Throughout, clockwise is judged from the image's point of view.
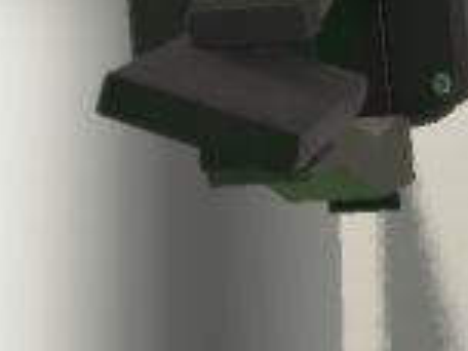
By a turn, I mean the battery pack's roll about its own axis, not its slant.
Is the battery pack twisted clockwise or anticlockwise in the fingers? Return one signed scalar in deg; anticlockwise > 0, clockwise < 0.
-21.5
